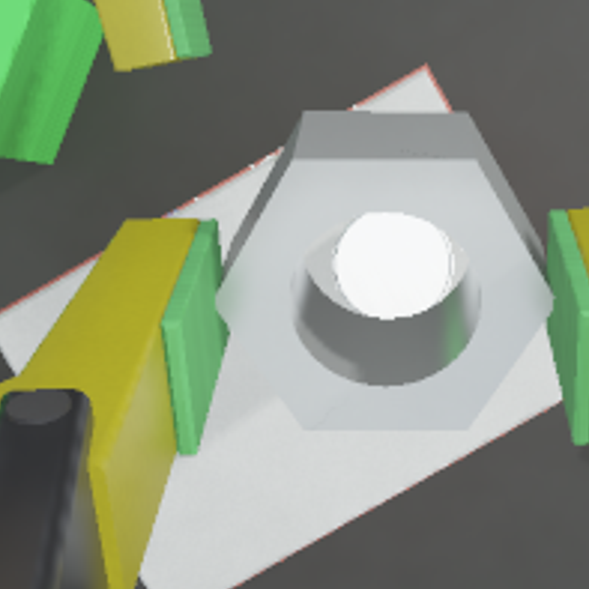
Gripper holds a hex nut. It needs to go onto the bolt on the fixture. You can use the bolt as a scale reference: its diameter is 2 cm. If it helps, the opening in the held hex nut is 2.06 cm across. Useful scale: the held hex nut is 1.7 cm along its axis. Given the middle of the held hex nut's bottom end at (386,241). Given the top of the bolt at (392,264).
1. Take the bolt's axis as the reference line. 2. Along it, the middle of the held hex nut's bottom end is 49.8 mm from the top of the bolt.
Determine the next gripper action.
Tilt the hex nut's back end 22° toward the top of the picture, pivoting on its leading end. Move the hex nut 5 mm toward the bottom of the picture. Then guide it straight on.
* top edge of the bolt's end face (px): (392,208)
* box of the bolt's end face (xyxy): [336, 208, 448, 320]
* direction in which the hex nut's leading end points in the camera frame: [-0.03, -0.45, 0.89]
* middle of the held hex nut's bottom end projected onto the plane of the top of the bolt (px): (391,234)
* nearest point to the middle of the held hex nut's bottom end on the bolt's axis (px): (387,281)
